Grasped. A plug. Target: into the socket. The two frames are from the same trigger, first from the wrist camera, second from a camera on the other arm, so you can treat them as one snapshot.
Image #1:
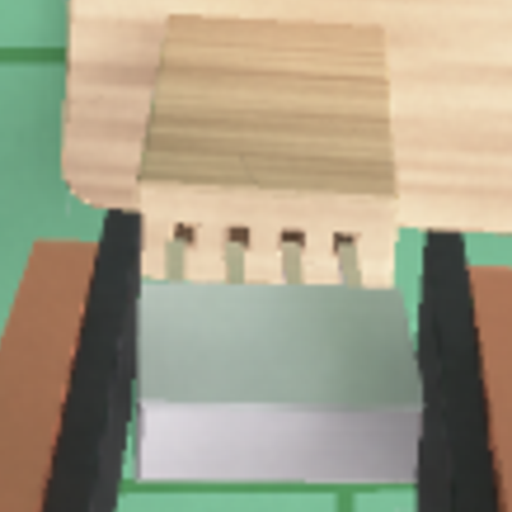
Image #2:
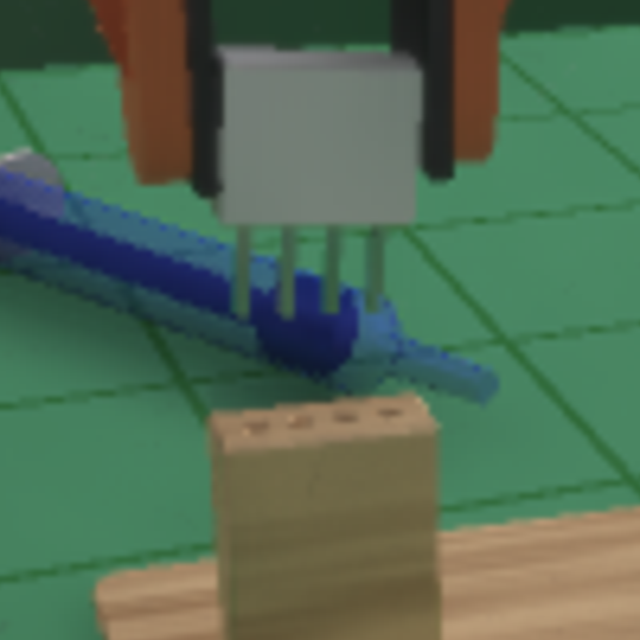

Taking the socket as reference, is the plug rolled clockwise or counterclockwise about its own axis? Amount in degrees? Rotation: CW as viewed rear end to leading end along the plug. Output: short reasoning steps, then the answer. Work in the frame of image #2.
Across its leading end, its midline runs from (234, 313) to (379, 311)
Matched to the socket, that would run from (234, 313) to (379, 311)
So it's rolled about 0°
So: 0°
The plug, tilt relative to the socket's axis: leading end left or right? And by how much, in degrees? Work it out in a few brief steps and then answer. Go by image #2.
Leading end at (308, 312)
20 mm back along its center line: (318, 63)
If it were straight, that would be at (297, 64)
The difference has a component of 21.0 px right
At about 13.55 px/mm, that's 21.0 / 13.55 = 1.5 mm
Its rear end leans asin(1.5 / 20) = 4° that way, so its leading end points left
So: 4° left
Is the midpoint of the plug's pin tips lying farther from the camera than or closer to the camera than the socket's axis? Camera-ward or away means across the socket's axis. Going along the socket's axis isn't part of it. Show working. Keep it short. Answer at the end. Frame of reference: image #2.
Image #2: leading end at (308, 312), socket at (322, 419)
Image #1: leading end at (261, 249), socket at (264, 240)
Let g be the gap along the axis, d the offset away from image #2's camera, and s the offset to the right in image #2
s ≈ -0.8 mm
In image #2 it looks 8.5 mm out along the axis: 0.9 g + 0.43 d = 8.5
In image #1 it looks 0.5 mm out along the axis: 0.47 g - 0.86 d + 0.18 s = 0.5
Solving: g = 7.8 mm, d = 3.5 mm
So: Farther
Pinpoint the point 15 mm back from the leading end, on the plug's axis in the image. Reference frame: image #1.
(275, 387)
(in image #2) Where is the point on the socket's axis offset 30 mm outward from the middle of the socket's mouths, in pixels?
(308, 48)
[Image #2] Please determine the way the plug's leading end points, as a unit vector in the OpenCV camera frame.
[-0.13, 0.87, 0.47]
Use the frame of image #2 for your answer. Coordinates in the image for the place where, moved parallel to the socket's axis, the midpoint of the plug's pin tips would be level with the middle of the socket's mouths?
(311, 401)
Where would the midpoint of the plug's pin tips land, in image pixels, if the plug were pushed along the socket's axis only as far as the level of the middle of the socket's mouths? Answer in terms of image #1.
(265, 189)
